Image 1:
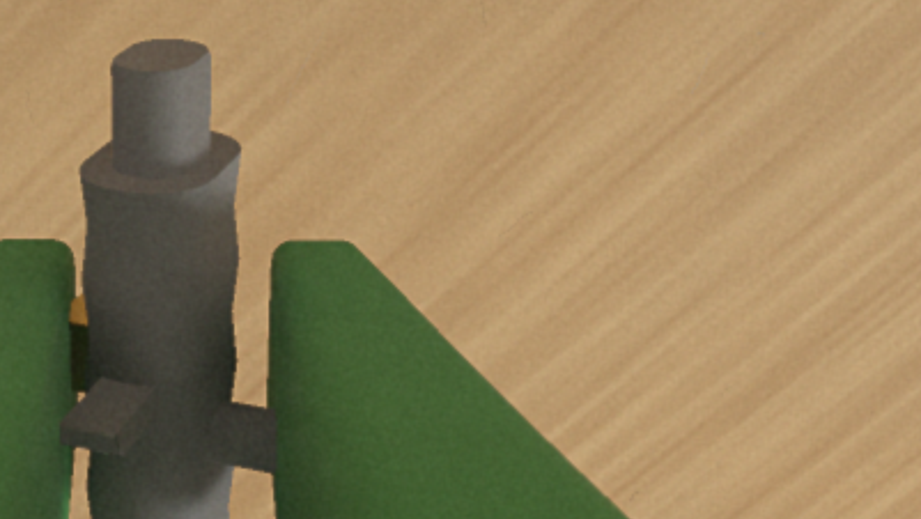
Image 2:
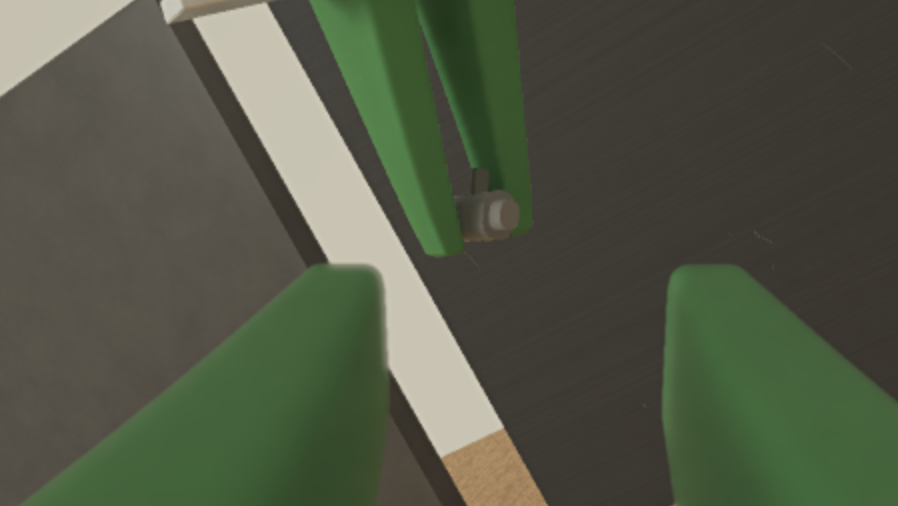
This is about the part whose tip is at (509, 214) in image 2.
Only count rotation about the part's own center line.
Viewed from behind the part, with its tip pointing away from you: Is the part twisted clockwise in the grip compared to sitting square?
No
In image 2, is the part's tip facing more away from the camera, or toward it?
Toward
